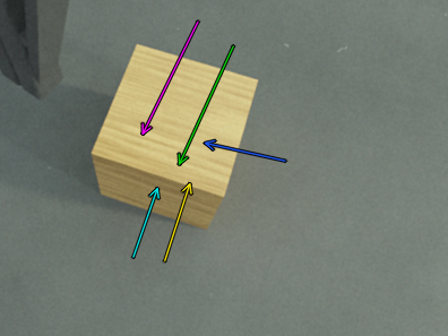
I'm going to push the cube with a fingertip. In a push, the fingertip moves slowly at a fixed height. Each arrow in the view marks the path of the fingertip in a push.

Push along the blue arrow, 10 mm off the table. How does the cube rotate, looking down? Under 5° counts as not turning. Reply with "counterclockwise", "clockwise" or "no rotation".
counterclockwise

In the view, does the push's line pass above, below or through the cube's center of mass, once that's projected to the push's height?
Above it

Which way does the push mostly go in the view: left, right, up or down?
left

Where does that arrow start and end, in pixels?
From (285, 160) to (205, 143)
